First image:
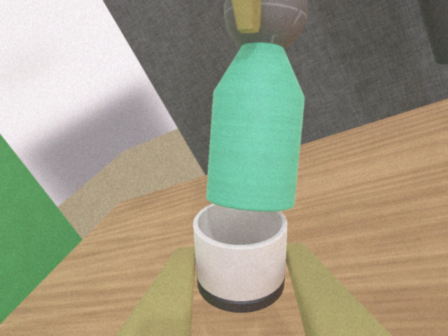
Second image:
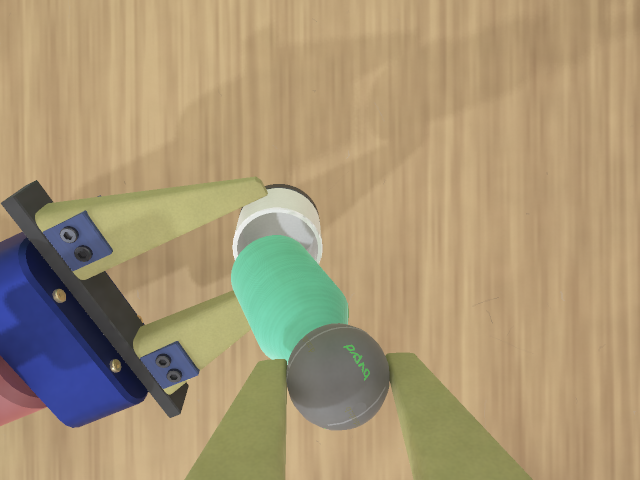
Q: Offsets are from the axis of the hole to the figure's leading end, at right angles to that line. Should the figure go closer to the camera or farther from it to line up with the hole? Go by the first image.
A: Farther
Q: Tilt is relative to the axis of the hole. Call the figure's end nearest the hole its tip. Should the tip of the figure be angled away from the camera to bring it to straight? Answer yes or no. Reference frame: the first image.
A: yes
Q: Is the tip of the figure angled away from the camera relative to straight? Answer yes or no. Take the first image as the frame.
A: no
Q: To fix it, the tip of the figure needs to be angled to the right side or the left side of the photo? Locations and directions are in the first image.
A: It needs to be angled to the right side.
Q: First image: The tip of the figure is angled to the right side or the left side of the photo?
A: It is angled to the left side.
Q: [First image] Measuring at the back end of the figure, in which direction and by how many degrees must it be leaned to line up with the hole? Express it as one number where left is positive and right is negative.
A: +5°
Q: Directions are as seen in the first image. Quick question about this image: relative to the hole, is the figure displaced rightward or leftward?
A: It's displaced rightward.
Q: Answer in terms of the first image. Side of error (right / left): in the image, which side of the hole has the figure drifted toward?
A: Right
